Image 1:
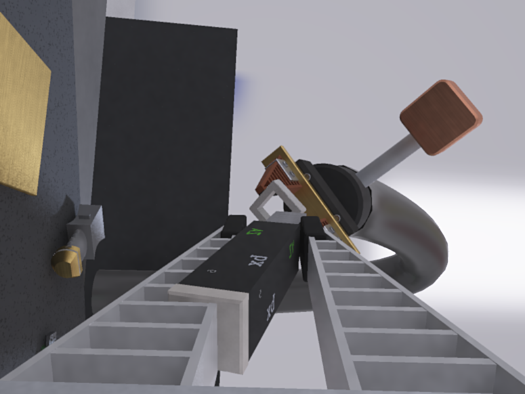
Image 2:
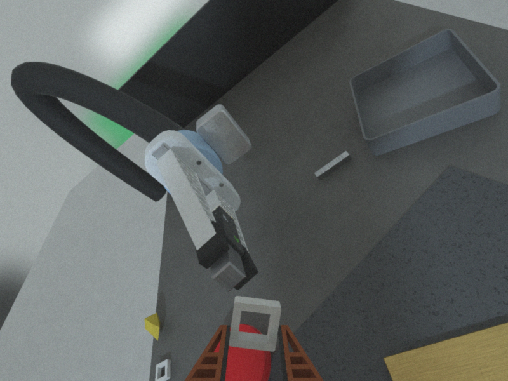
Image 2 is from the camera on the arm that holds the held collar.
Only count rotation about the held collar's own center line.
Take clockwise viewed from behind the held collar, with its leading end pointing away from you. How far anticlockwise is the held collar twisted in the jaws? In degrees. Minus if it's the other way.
-8

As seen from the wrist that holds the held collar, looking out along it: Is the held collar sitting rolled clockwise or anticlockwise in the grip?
Clockwise

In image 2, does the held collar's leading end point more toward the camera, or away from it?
Away

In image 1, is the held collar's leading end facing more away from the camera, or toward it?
Toward
